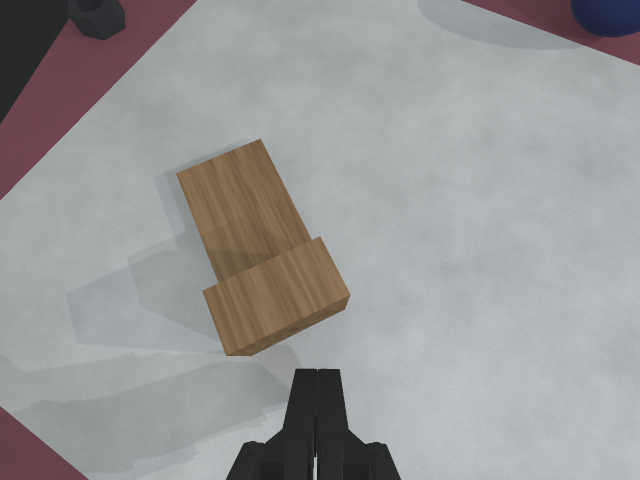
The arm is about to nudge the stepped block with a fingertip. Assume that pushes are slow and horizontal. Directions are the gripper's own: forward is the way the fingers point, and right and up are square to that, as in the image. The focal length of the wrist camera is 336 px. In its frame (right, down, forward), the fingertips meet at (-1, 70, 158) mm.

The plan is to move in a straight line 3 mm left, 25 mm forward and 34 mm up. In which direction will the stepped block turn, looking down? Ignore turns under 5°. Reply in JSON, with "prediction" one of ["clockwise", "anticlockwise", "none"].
{"prediction": "anticlockwise"}

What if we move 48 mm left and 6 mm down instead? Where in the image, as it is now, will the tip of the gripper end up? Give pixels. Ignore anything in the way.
(218, 397)

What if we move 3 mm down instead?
(317, 393)
